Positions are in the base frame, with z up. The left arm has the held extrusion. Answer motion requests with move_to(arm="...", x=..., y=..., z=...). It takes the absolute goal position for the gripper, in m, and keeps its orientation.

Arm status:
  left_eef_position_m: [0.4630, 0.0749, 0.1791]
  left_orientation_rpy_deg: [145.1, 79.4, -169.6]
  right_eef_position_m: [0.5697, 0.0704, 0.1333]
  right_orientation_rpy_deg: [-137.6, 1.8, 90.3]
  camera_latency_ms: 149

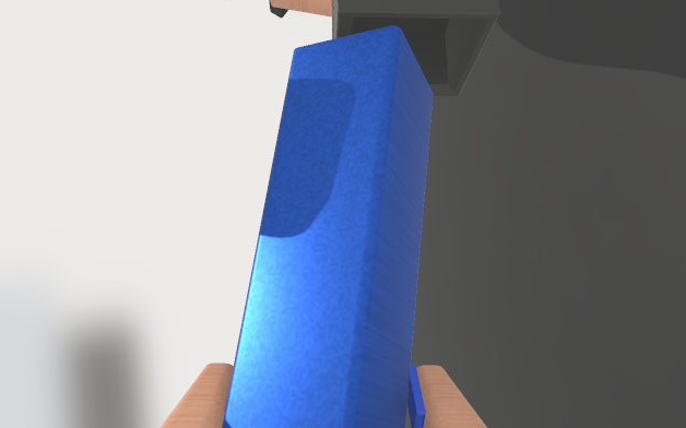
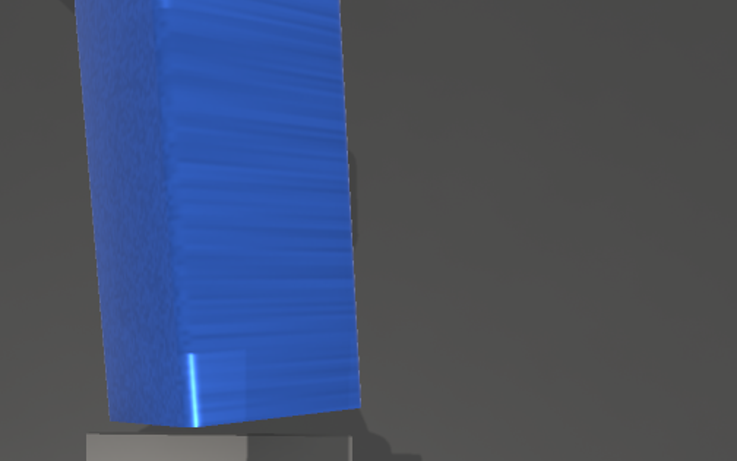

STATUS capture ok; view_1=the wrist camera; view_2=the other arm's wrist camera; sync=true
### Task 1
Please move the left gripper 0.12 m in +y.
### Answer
move_to(arm="left", x=0.4630, y=0.1949, z=0.1791)
